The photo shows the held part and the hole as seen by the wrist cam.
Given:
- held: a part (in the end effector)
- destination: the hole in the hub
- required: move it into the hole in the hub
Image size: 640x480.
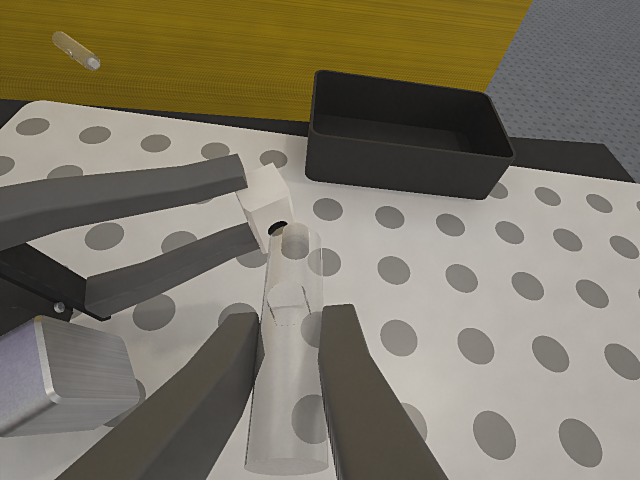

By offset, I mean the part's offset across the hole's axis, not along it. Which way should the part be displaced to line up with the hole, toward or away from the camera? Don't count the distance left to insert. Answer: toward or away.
away

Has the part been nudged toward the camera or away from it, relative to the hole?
Toward it

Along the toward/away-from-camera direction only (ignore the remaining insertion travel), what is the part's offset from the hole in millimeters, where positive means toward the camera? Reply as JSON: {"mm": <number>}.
{"mm": 31.8}

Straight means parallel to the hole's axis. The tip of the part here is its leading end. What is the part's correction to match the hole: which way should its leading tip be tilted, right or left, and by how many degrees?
Left, 23 degrees

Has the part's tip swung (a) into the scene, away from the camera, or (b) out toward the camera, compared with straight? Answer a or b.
a

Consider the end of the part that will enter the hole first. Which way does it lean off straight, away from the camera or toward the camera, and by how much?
Away from the camera, 15°

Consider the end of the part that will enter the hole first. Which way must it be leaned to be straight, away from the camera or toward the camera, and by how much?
Toward the camera, 15°
